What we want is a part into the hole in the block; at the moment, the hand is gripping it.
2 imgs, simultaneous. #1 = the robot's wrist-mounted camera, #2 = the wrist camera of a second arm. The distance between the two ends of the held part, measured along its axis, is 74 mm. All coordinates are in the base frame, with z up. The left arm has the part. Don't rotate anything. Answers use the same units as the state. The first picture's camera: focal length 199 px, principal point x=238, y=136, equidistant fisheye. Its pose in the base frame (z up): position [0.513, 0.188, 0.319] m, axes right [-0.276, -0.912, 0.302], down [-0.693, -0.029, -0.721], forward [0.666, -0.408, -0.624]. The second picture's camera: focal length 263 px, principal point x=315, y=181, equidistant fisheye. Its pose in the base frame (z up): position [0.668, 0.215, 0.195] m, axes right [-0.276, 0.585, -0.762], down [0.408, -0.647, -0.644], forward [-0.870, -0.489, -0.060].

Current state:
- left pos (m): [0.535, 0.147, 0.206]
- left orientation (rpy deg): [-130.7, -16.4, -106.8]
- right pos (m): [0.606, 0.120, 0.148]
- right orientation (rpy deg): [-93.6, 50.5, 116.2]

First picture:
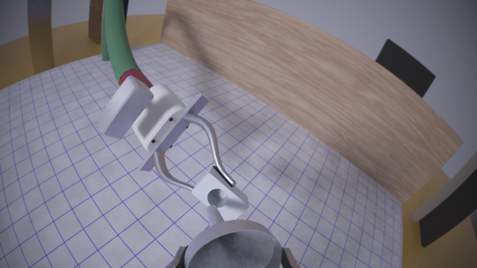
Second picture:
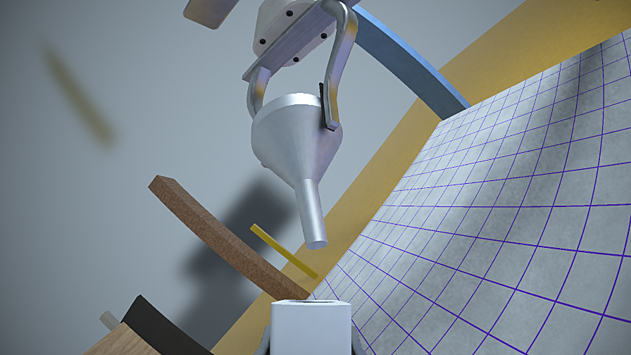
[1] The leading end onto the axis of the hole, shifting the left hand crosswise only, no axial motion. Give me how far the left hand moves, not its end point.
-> [-0.001, -0.003, 0.001]
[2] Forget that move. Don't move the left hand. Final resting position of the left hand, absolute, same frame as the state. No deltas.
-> [0.535, 0.147, 0.206]
